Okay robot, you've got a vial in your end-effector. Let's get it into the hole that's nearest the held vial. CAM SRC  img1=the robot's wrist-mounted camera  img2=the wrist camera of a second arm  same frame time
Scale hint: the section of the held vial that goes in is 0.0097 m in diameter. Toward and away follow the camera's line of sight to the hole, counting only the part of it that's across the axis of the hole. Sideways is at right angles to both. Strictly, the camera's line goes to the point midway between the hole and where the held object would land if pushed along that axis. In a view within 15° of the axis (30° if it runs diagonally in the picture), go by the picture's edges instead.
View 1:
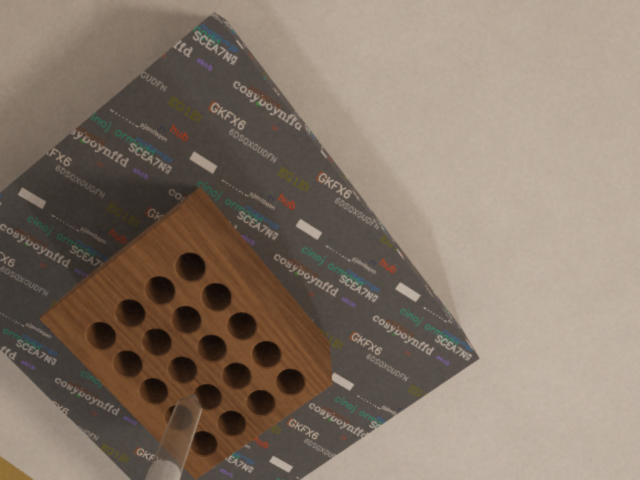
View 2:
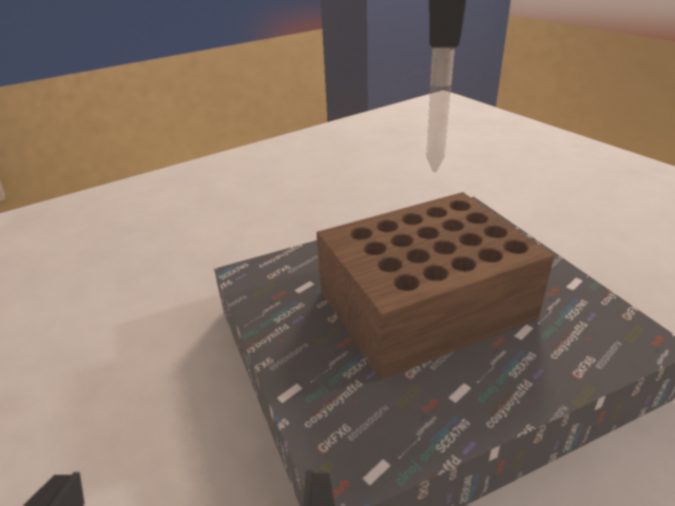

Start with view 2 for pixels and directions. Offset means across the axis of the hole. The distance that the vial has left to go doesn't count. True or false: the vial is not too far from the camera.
True
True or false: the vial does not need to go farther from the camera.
False
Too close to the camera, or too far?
Too close.
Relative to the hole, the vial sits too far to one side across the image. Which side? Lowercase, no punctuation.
right
